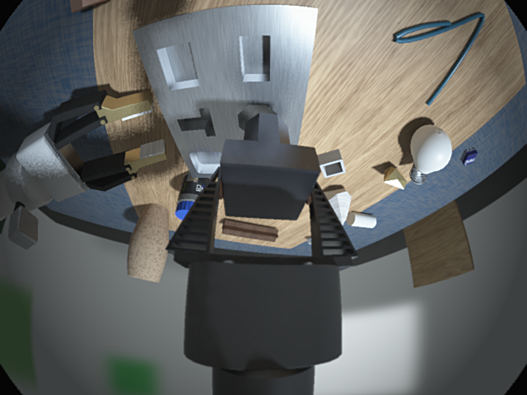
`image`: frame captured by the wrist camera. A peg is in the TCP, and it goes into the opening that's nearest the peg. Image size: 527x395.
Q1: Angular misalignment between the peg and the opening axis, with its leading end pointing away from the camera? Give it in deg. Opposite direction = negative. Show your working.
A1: If it were straight, the peg would be seen about 40° from end-on
It's seen about 35° from end-on
Its back end leans 40 - 35 = 5° toward the camera, so its leading end points away from the camera
Answer: 5
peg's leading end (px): (265, 130)
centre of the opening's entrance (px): (257, 120)
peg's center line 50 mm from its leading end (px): (265, 175)
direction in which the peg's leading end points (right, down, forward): [0.01, -0.81, 0.58]
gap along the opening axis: 13.4 mm
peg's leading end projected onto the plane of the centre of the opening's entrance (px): (266, 121)
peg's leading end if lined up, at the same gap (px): (257, 130)
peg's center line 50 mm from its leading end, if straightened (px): (265, 180)
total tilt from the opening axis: 6°
